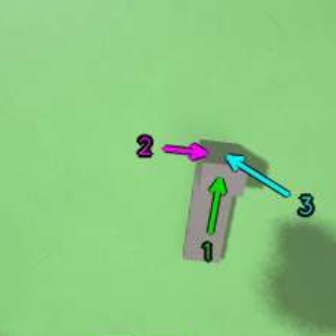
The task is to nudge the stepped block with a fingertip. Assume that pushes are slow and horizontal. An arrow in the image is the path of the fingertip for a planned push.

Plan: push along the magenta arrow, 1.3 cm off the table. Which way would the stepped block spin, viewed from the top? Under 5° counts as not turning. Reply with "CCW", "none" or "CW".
CW

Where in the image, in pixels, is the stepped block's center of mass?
(213, 191)

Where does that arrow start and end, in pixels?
From (165, 148) to (204, 153)
